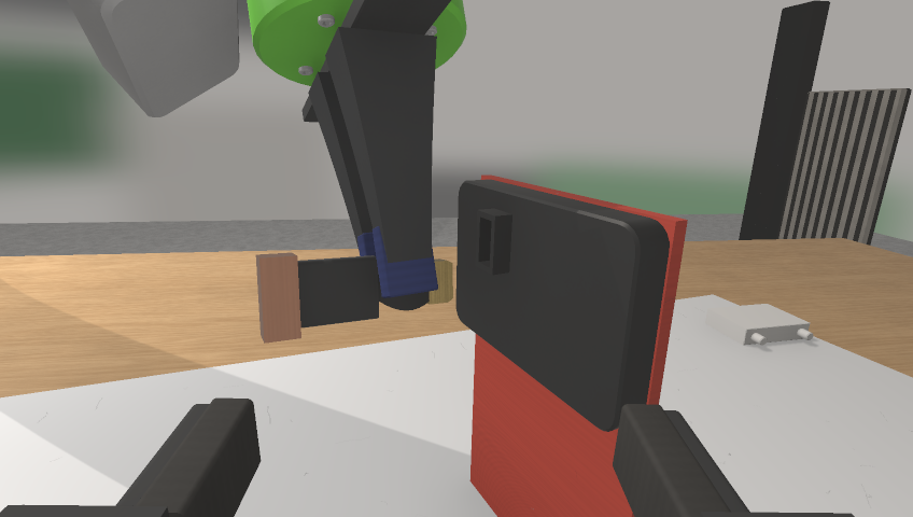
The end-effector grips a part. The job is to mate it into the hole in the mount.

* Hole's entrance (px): (484,242)
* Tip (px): (449,279)
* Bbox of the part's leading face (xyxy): [445, 261, 453, 298]
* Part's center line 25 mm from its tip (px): (382,286)
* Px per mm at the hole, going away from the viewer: 1.6
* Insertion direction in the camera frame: [0.88, -0.11, 0.45]
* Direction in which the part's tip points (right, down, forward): [0.89, -0.06, 0.45]
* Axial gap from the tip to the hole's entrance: 2.3 mm
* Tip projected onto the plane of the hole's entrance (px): (454,278)
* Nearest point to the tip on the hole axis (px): (478,242)

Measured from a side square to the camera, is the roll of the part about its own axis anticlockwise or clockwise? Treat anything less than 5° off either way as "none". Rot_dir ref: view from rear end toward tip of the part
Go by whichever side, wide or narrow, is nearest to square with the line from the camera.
Clockwise

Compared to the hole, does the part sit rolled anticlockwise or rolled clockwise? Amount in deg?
Anticlockwise, 9.7°

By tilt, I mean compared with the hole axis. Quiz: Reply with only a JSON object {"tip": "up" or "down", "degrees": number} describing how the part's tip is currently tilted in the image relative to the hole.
{"tip": "down", "degrees": 3.0}

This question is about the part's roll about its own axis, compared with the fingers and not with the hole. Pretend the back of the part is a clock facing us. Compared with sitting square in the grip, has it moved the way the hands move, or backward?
It has moved the way the hands move, 11.6°.

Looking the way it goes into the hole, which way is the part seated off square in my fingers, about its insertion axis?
Clockwise

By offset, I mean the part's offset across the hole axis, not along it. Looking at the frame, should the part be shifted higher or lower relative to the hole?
Higher

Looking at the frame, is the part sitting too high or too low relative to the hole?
Too low

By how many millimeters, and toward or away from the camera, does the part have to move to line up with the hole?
24.1 mm toward the camera.

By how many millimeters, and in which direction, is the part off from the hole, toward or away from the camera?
24.1 mm away from the camera
